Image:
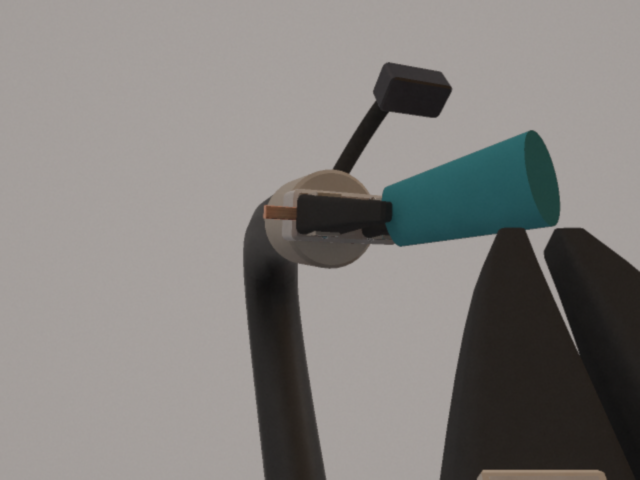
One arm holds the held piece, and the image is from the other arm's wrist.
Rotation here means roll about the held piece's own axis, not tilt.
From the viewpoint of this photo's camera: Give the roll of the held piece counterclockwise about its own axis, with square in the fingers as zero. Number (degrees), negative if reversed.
+15

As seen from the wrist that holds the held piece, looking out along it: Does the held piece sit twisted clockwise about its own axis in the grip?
yes
